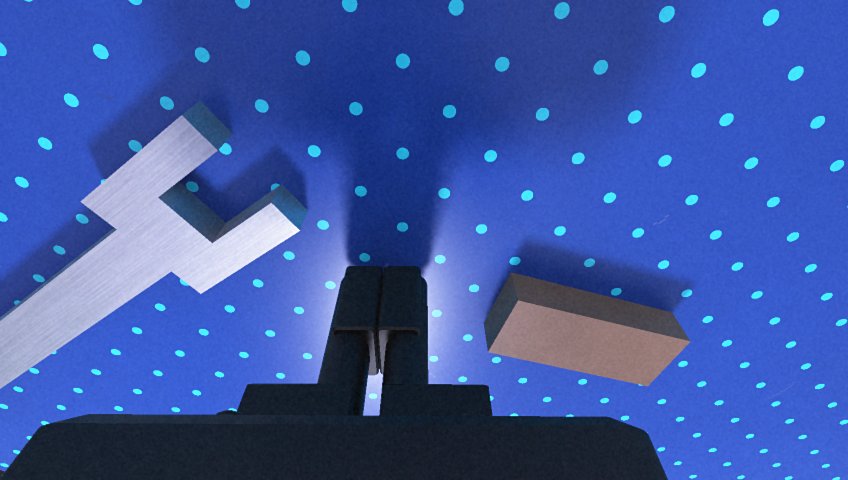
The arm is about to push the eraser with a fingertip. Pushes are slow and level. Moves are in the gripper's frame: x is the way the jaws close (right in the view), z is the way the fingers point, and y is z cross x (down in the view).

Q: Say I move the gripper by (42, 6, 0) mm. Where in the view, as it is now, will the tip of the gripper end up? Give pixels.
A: (538, 306)

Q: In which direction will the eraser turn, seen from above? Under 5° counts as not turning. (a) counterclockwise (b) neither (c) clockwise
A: c
